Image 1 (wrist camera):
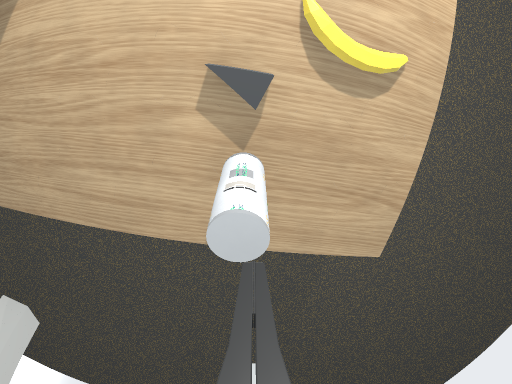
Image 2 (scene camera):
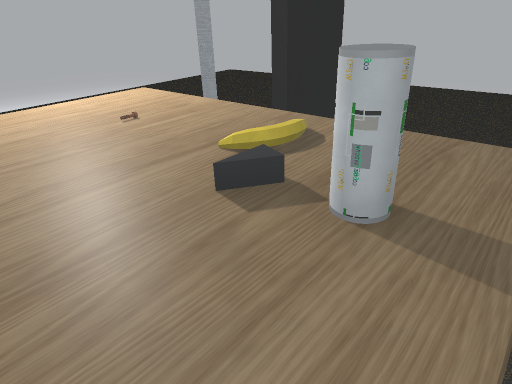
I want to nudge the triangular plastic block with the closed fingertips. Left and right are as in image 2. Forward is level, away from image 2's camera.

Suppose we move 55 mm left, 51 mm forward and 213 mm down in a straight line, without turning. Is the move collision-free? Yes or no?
No
